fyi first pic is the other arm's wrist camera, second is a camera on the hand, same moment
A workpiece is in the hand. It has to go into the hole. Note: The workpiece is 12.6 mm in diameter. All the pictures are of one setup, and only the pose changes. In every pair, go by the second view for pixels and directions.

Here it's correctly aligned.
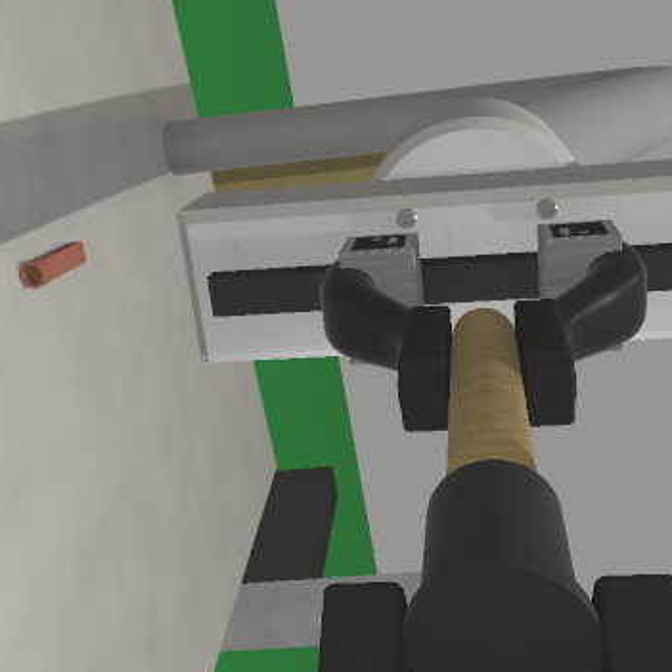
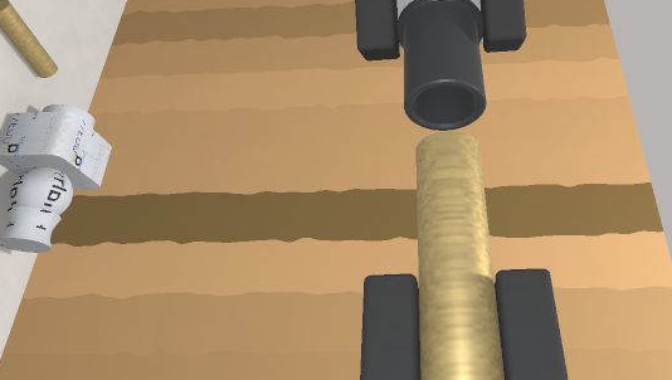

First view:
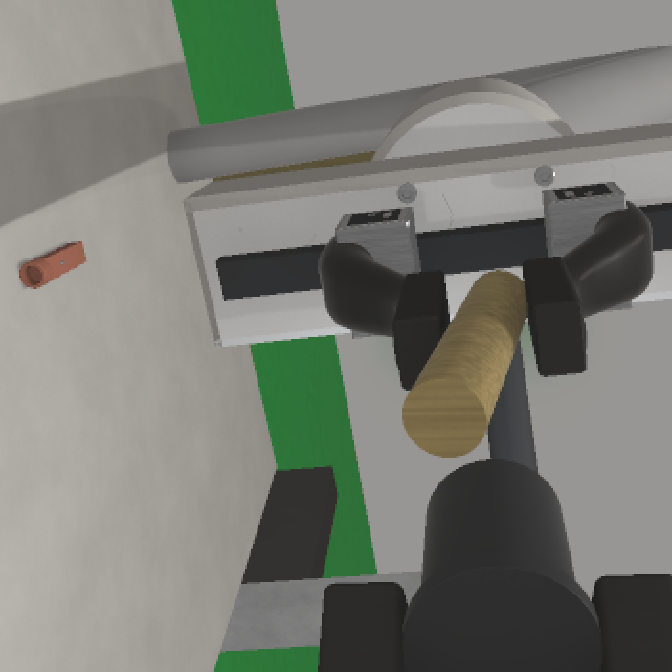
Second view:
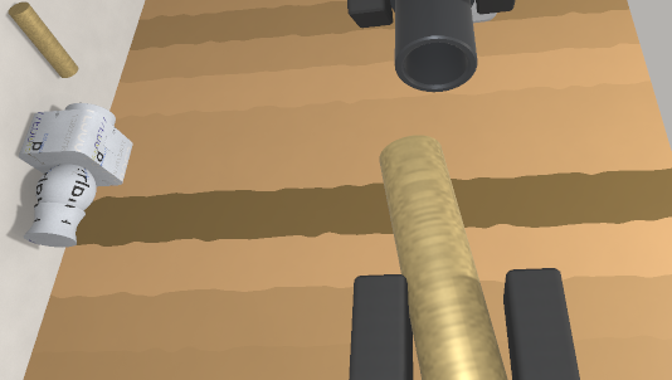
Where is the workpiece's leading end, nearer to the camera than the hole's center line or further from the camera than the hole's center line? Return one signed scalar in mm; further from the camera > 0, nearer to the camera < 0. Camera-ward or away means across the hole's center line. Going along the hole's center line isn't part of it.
7
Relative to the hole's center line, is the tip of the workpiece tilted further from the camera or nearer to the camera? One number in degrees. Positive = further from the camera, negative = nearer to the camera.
1

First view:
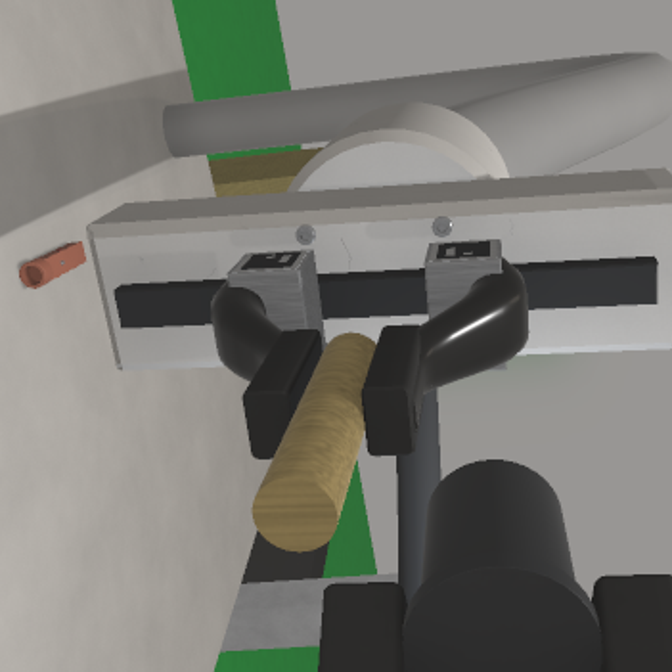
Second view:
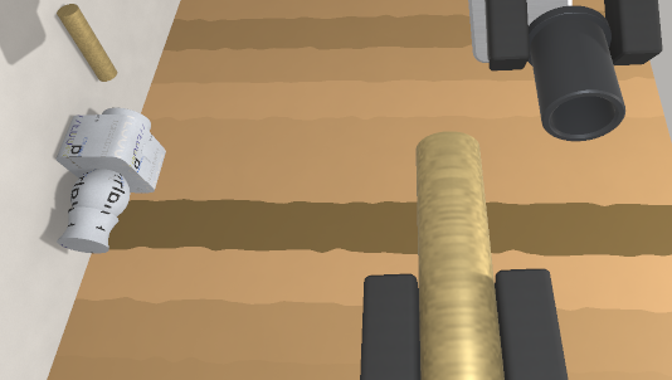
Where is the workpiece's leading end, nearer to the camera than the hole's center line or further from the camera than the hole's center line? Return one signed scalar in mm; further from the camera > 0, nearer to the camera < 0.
-9
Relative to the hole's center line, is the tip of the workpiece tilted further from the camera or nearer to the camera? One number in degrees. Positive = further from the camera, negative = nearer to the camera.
-2

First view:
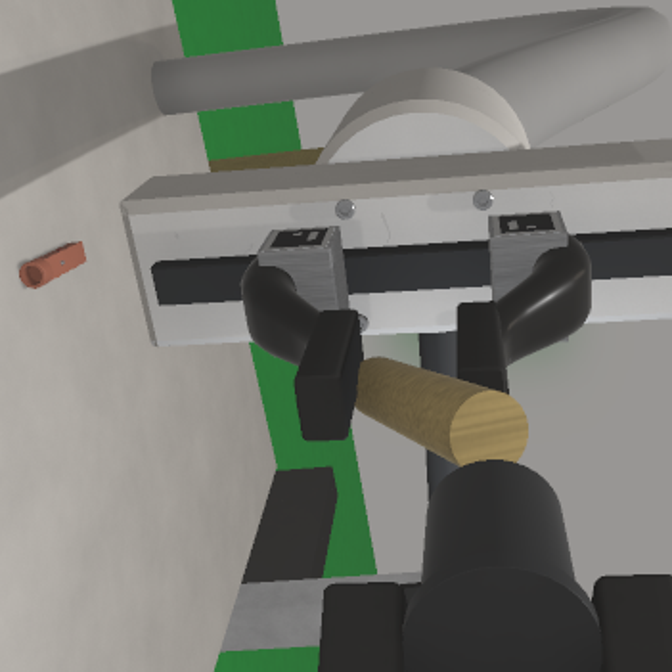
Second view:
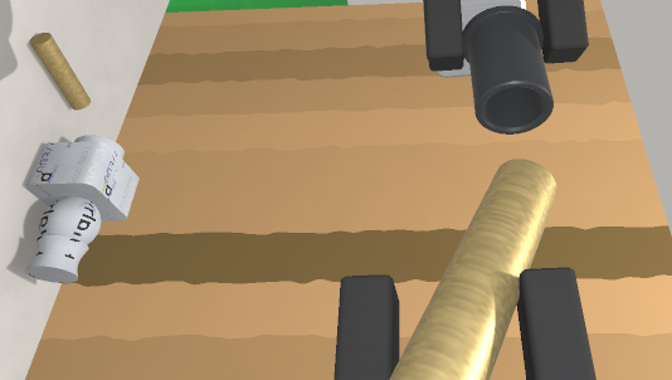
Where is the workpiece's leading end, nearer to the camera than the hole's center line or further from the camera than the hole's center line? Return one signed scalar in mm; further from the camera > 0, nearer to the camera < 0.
3
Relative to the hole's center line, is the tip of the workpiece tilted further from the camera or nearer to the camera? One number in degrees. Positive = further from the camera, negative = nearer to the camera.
18

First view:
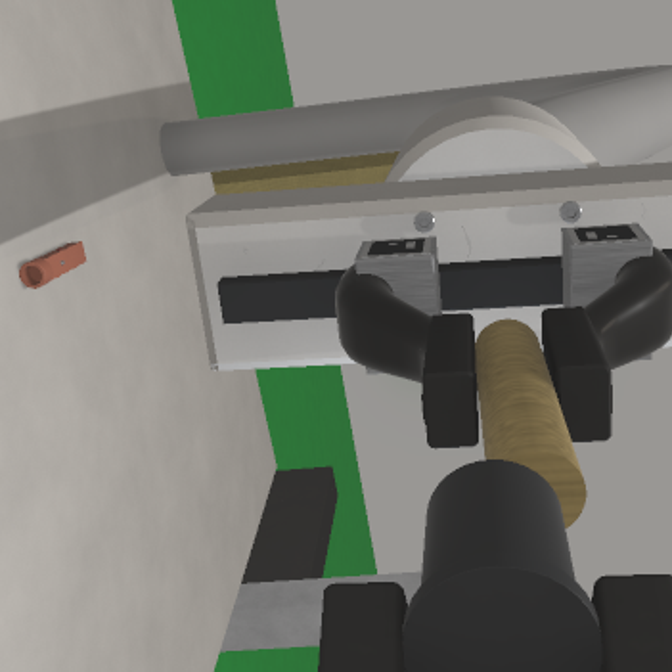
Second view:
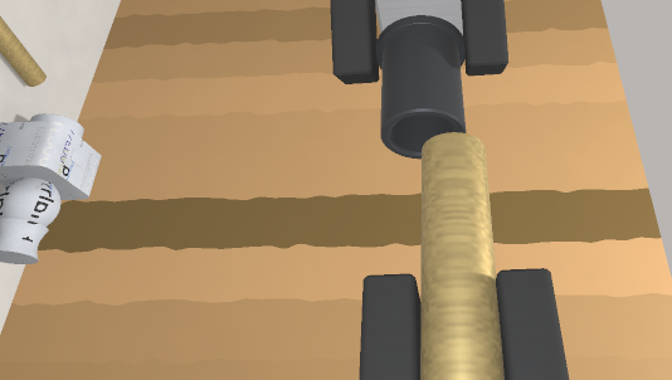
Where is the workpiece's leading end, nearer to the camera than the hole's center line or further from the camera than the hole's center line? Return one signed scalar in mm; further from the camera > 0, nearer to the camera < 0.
1
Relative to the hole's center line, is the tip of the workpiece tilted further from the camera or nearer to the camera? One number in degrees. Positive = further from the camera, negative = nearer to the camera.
1

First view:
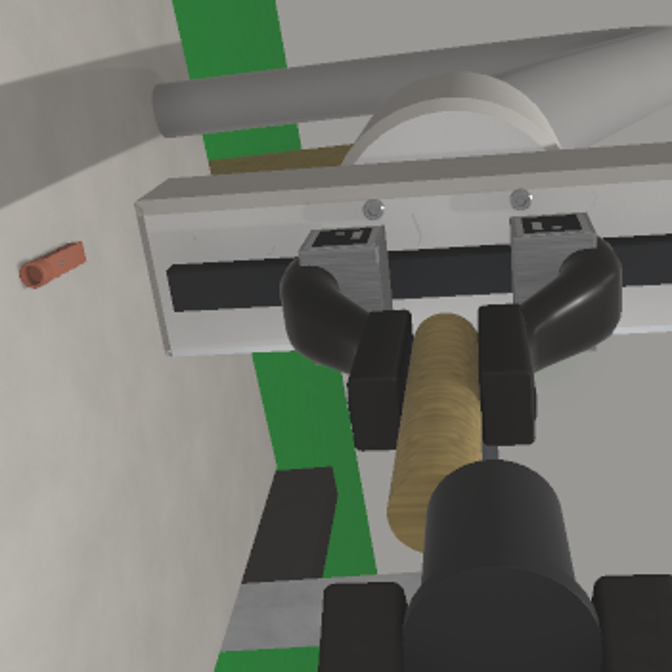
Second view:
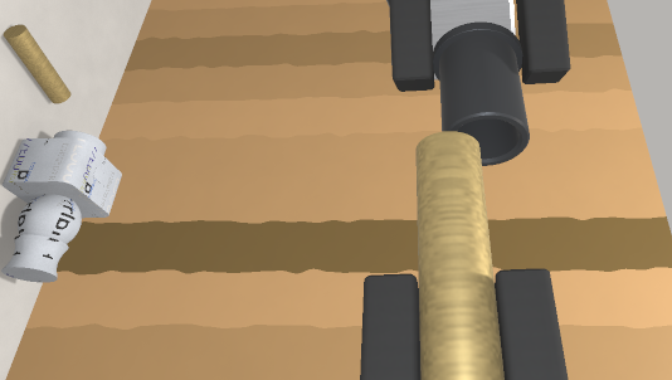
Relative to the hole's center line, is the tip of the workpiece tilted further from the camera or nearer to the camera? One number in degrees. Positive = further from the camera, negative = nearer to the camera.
-3
